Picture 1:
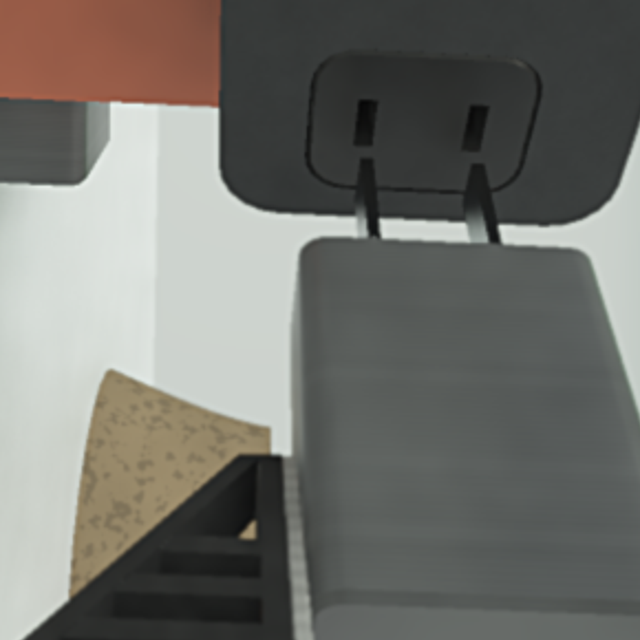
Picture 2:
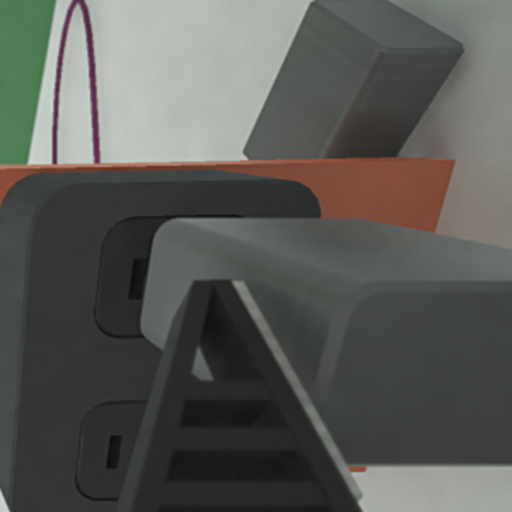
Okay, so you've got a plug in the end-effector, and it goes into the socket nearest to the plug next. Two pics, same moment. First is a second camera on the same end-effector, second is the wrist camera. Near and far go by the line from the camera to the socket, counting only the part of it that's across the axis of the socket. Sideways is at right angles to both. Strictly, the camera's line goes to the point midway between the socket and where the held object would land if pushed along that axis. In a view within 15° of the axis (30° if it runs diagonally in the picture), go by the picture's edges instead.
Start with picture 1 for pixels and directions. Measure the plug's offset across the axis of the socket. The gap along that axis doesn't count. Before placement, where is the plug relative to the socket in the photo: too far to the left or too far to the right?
It's too far to the left.

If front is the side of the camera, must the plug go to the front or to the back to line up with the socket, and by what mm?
To the front, 5 mm.

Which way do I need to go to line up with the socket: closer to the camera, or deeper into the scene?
Closer to the camera.
